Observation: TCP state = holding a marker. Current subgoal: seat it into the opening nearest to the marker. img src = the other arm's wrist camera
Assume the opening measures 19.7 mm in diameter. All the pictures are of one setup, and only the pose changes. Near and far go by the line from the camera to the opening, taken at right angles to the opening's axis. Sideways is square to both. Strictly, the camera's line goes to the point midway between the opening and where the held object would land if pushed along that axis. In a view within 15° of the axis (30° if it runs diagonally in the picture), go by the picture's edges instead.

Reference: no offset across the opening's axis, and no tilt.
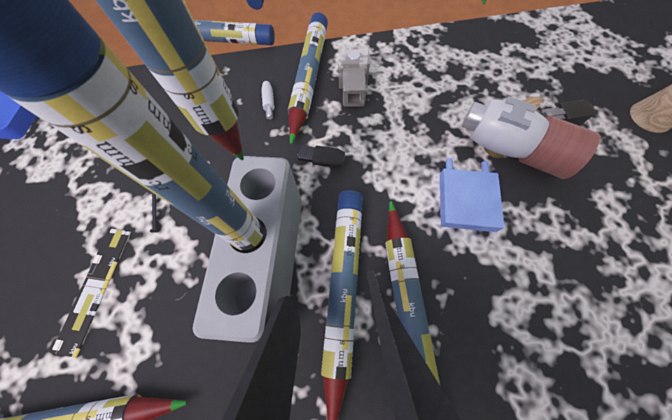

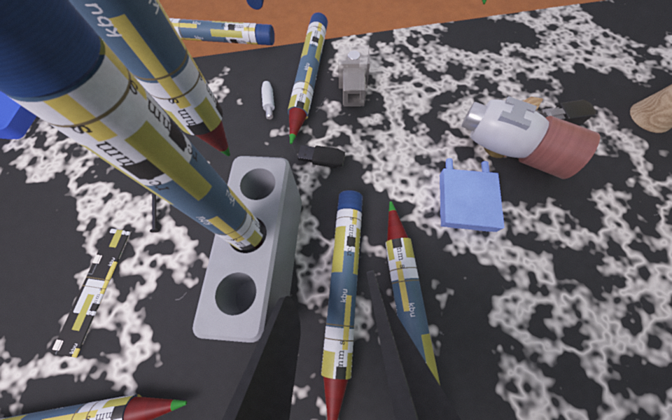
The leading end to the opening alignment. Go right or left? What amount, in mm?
4 mm right
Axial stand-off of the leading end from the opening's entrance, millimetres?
22 mm

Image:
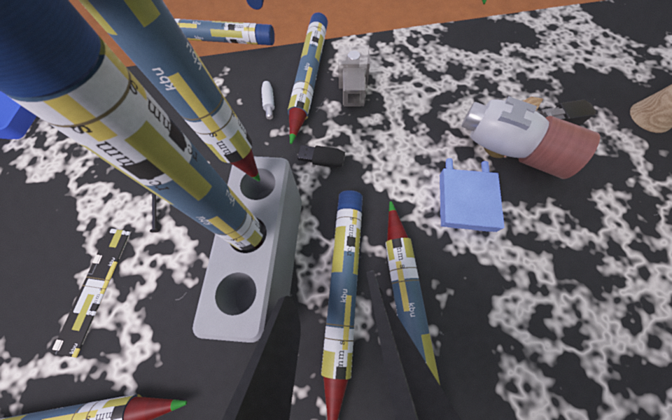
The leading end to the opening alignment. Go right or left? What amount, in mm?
2 mm left
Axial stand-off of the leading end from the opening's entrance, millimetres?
0 mm

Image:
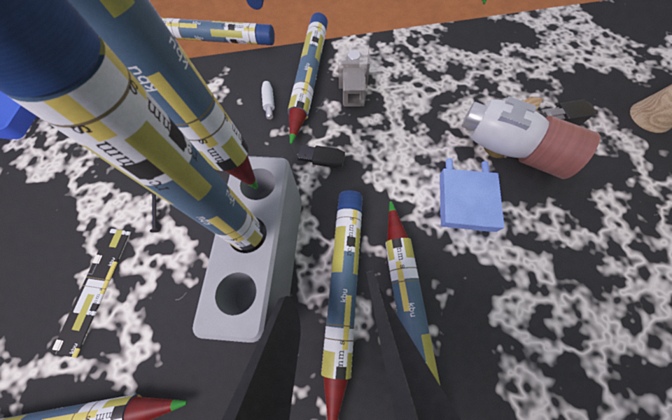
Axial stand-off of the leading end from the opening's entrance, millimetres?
9 mm

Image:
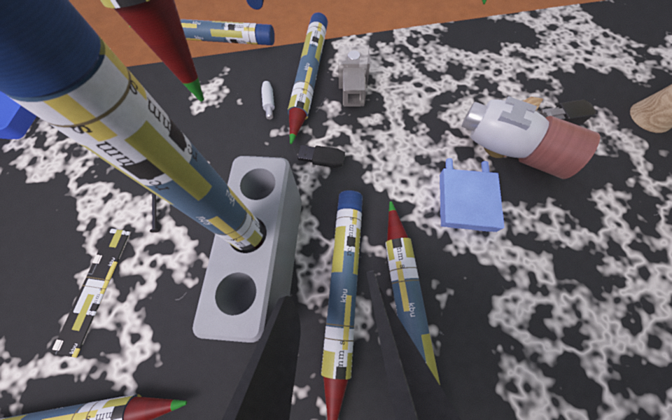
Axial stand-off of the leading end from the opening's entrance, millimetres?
65 mm
